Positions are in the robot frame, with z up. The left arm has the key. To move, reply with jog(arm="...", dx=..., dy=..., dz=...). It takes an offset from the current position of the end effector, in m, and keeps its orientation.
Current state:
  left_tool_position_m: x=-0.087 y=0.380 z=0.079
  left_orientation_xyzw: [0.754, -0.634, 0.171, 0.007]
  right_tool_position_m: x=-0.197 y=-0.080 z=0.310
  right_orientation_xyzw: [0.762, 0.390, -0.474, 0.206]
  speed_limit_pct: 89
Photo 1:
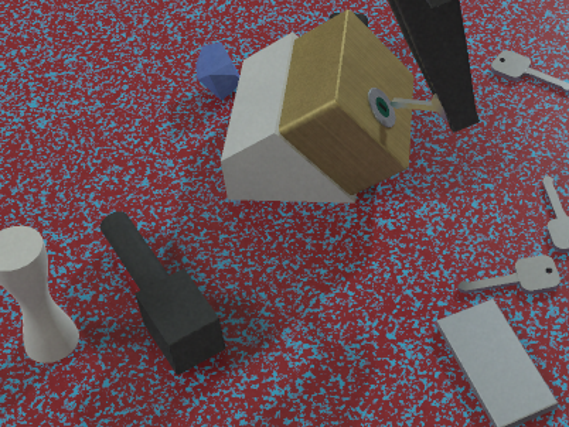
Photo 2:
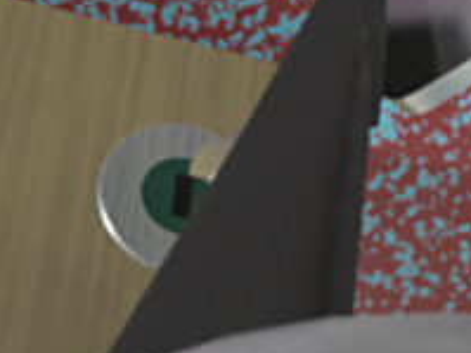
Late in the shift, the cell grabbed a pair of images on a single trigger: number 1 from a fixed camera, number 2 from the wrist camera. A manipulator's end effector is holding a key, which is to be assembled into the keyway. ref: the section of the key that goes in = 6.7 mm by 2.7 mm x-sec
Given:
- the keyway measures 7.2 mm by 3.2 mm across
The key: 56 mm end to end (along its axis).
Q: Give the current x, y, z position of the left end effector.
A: x=-0.087 y=0.380 z=0.079

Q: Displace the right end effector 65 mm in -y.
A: jog(arm="right", dx=0.000, dy=-0.065, dz=0.000)
